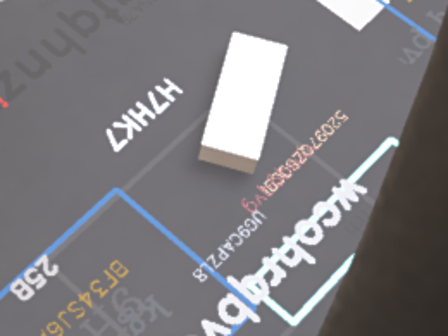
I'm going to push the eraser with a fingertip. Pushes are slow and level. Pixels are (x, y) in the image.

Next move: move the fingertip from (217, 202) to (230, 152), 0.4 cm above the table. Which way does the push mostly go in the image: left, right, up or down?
up

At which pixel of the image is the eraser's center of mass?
(243, 101)

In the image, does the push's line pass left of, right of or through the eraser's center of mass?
Through it

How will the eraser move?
It slides along with almost no turn.
